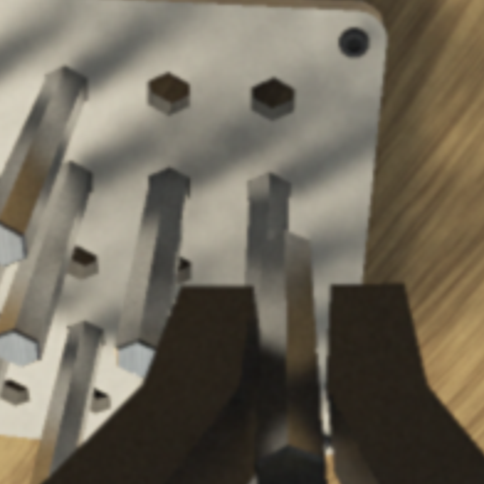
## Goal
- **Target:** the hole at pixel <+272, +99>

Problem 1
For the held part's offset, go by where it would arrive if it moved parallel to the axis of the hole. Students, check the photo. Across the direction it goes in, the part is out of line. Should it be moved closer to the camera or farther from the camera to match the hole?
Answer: Closer
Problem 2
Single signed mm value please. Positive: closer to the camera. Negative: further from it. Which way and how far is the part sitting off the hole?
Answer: -8.3
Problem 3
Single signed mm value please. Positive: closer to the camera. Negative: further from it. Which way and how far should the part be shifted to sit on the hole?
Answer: 8.3
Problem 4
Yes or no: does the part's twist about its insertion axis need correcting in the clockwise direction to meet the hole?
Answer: Yes
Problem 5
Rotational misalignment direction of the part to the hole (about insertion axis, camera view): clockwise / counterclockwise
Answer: counterclockwise
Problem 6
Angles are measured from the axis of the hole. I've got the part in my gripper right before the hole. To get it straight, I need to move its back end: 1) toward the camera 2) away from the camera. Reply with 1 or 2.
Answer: 2
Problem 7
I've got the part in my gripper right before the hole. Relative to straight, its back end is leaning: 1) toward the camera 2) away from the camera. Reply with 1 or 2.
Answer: 1
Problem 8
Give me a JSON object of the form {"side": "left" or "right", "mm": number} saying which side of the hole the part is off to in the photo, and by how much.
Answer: {"side": "right", "mm": 2.5}
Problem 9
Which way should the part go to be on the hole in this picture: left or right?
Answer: left
